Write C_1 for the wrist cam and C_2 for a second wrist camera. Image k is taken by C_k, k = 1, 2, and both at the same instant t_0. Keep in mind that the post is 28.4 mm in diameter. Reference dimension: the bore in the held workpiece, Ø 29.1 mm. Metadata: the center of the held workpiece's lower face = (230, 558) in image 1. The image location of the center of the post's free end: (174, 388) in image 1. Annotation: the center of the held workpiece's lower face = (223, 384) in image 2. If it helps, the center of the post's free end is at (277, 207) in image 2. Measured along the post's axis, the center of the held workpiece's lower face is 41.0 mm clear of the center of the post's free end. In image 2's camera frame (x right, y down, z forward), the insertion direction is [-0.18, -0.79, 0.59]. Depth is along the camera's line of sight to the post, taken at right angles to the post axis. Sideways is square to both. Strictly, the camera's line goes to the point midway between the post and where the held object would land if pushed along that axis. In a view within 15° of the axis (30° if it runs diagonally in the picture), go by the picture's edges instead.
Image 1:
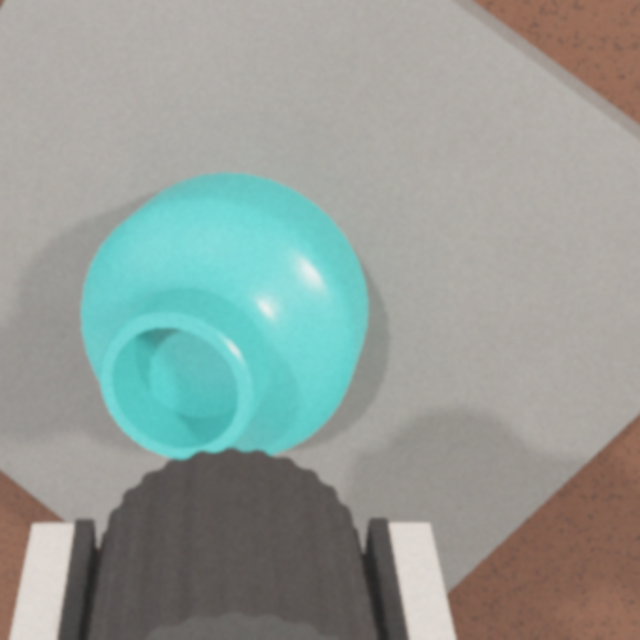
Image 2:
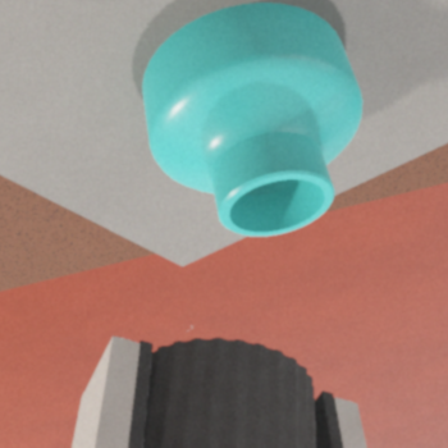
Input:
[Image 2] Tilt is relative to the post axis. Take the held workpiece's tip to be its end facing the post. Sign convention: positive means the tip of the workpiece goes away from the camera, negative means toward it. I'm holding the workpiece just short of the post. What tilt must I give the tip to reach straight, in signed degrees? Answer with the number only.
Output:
-11
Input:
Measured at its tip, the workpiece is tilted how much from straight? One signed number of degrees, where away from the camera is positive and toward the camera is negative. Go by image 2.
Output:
+11°
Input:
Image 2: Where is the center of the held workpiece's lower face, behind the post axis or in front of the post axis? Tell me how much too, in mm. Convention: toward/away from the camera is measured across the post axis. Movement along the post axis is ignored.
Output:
in front, 10.8 mm
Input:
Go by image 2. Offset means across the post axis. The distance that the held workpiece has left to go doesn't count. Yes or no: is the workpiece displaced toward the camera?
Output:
Yes
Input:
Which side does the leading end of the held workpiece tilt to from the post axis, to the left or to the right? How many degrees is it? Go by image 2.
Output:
right, 13°
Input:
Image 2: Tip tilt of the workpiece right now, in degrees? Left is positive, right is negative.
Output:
-13°
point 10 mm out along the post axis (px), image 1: (154, 417)
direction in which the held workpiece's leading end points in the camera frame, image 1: [-0.03, -0.34, 0.94]
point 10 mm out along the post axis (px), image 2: (286, 244)
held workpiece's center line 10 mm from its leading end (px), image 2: (219, 438)
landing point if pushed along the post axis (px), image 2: (192, 201)
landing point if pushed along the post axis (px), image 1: (296, 405)
